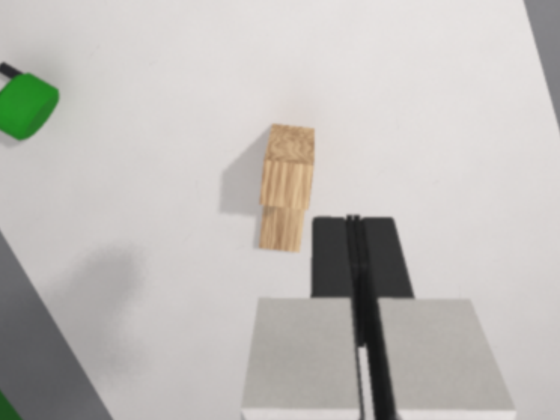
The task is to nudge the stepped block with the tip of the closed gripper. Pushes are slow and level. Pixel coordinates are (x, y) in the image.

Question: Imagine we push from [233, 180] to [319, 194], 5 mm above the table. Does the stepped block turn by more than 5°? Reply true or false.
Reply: true

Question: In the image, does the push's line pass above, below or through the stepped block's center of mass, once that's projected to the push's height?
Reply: Below it

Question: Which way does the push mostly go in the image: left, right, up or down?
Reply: right
